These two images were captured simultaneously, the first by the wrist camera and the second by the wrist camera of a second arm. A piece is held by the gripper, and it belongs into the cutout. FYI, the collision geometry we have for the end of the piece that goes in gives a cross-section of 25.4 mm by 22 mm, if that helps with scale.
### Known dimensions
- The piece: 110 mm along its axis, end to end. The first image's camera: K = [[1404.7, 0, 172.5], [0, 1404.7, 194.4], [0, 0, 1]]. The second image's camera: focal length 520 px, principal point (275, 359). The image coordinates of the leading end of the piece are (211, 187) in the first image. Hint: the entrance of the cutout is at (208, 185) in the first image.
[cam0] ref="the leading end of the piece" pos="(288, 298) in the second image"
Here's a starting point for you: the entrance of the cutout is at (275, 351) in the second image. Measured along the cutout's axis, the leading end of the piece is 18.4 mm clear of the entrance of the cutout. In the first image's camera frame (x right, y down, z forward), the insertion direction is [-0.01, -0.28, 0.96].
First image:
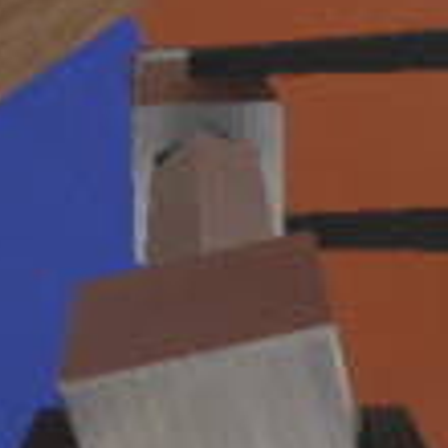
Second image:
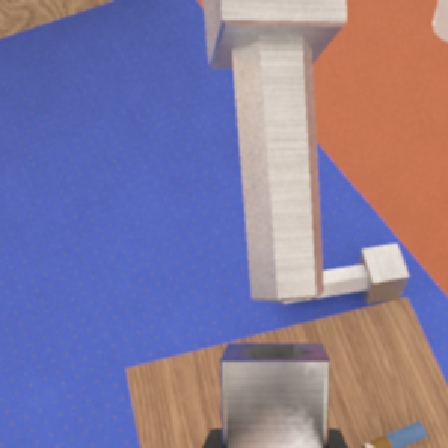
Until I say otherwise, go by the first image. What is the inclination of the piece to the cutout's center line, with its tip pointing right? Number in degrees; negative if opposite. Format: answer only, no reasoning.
2

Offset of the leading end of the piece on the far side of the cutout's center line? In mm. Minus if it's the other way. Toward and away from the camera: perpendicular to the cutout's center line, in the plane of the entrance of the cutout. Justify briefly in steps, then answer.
The first image: tip at (211, 187), cutout at (208, 185)
The second image: tip at (288, 298), cutout at (275, 351)
Let g be the gap along the axis, d the offset away from the first image's camera, and s the offset to the right in the first image
s ≈ 0.6 mm
In the first image it looks 0.7 mm out along the axis: 0.27 g + 0.96 d = 0.7
In the second image it looks 18.0 mm out along the axis: 0.98 g - 0.03 d - 0.21 s = 18.0
Solving: g = 18.4 mm, d = -4.4 mm
Answer: -4.4

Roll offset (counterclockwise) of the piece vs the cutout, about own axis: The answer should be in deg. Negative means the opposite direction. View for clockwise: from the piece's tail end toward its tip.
13

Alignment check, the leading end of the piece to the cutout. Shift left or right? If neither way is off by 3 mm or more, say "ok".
ok

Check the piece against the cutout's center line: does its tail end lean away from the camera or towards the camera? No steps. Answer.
away

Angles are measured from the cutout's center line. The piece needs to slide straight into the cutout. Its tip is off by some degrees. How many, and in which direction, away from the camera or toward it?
4 degrees, toward the camera.
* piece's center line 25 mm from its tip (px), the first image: (213, 233)
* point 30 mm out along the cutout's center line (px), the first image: (213, 226)
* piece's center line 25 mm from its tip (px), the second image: (283, 221)
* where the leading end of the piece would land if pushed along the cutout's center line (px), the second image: (288, 351)
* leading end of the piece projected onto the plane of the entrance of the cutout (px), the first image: (208, 164)

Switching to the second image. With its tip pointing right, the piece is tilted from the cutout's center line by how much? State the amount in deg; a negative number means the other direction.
4

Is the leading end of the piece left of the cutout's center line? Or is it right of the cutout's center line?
right

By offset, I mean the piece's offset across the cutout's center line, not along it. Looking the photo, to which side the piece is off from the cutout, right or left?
Right
